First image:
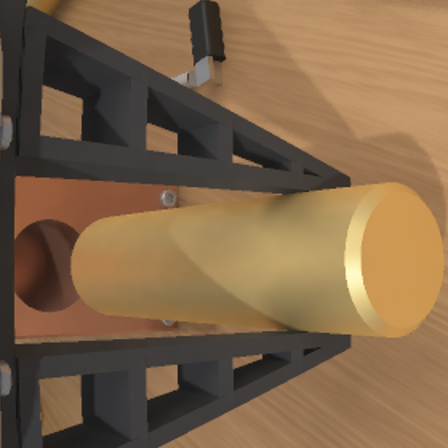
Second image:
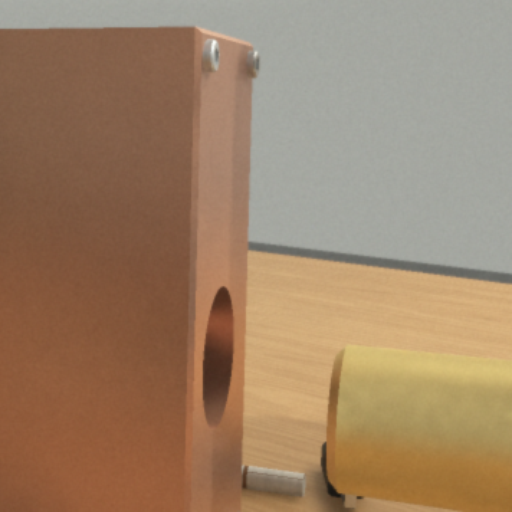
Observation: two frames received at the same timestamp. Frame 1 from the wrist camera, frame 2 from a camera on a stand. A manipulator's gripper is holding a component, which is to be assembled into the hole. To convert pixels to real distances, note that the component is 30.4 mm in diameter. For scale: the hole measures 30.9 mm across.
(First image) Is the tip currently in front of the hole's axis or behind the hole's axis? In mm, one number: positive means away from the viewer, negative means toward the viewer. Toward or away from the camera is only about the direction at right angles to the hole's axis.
9.9
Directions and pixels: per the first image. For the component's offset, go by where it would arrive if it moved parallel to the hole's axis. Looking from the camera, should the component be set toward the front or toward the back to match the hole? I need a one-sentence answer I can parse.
It should be set toward the front.
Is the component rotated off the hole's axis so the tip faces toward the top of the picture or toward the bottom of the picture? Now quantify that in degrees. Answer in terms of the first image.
0°
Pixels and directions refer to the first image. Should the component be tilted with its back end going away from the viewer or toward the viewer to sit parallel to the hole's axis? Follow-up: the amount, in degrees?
0°
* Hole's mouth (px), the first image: [49, 265]
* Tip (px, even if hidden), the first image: [111, 266]
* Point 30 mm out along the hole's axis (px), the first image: [91, 264]
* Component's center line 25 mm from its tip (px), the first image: [154, 265]
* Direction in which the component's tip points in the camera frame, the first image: [-0.70, 0.00, 0.71]
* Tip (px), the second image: [334, 416]
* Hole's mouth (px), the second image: [219, 357]
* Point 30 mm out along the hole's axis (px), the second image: [361, 372]
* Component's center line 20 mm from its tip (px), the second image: [435, 429]
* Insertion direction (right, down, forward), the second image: [-0.93, -0.04, 0.37]
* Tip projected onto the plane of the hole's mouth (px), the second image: [217, 402]
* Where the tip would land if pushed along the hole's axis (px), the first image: [76, 267]
